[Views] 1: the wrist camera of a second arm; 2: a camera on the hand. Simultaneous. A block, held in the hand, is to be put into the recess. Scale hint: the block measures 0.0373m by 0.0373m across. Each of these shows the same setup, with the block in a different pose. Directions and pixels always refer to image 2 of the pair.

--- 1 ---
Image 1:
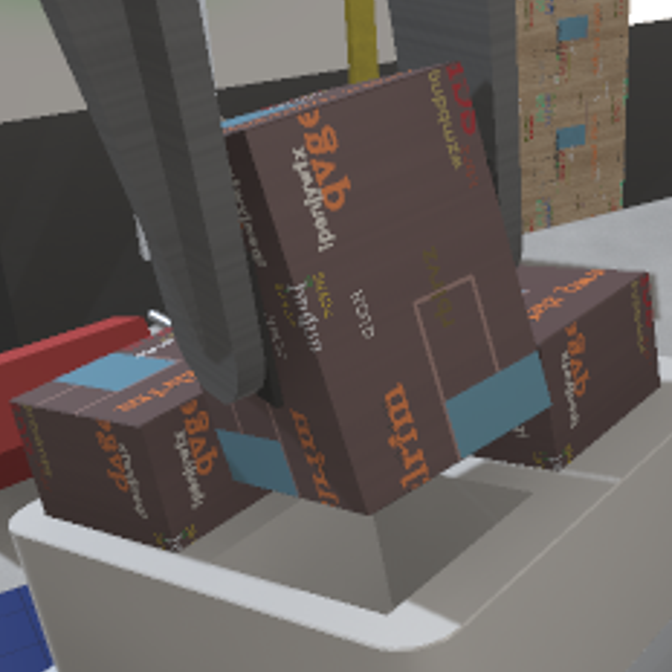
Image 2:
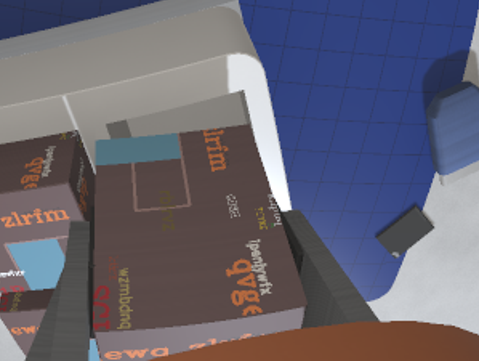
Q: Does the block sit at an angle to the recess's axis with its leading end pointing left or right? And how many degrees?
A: left, 2°

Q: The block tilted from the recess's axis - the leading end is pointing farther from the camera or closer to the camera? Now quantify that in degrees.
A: closer, 7°

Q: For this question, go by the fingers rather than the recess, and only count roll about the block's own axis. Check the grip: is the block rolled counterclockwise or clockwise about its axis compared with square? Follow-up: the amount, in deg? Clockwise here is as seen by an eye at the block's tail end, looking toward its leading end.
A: counterclockwise, 6°

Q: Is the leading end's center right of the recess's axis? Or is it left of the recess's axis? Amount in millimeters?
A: left, 4.6 mm

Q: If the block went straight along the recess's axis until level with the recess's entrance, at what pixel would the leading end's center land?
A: (172, 156)

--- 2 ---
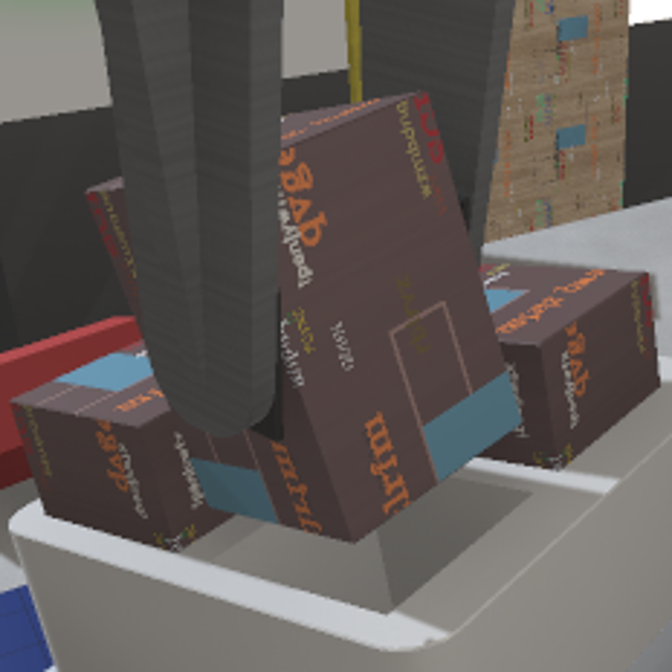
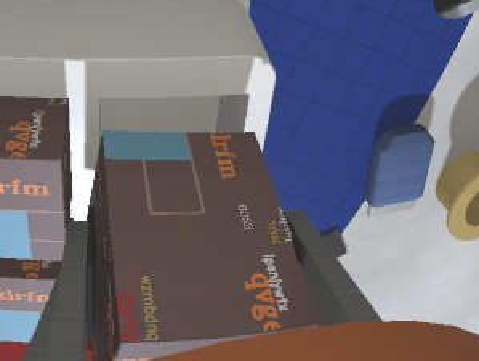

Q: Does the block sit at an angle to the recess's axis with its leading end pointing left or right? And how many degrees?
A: left, 2°

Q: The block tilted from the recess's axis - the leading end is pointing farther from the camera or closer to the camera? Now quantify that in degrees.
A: closer, 6°

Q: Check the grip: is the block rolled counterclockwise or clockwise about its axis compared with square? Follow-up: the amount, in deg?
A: clockwise, 7°

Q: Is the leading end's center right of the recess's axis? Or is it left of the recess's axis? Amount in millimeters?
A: left, 2.5 mm

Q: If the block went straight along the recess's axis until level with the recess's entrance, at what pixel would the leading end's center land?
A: (162, 156)

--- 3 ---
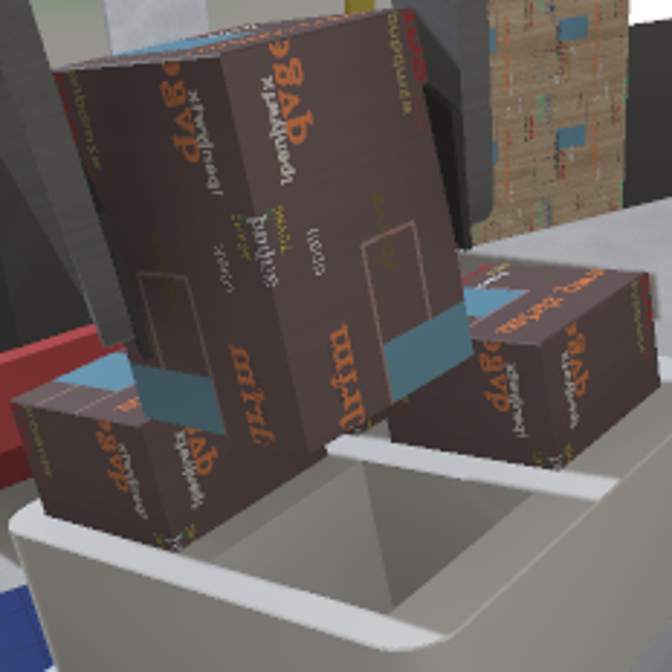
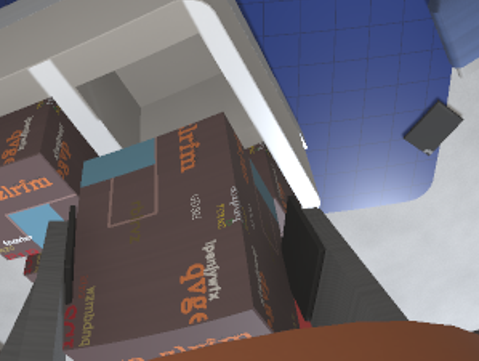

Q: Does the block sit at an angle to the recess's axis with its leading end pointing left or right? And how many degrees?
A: 0°

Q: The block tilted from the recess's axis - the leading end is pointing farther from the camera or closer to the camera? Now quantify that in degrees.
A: 0°

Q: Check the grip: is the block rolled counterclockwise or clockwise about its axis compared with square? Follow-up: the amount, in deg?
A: counterclockwise, 28°

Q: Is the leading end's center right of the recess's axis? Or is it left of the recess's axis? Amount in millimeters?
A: right, 3.0 mm

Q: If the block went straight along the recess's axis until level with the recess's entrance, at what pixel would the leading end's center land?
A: (178, 123)

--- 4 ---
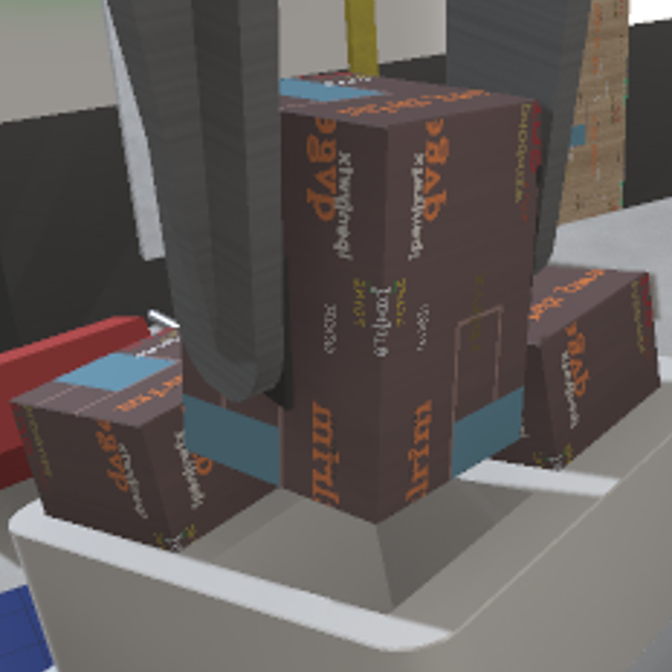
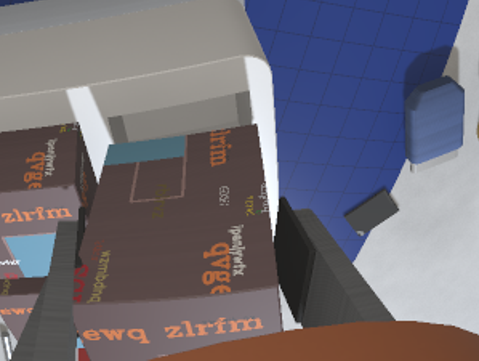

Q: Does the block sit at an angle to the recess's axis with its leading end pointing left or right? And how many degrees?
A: right, 7°

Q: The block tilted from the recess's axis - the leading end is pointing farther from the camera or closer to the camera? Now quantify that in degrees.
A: farther, 10°

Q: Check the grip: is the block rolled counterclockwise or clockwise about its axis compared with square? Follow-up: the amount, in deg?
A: counterclockwise, 13°

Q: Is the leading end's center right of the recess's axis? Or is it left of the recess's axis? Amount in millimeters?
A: 0.0 mm

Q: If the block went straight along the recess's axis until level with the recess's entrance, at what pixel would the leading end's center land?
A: (187, 154)
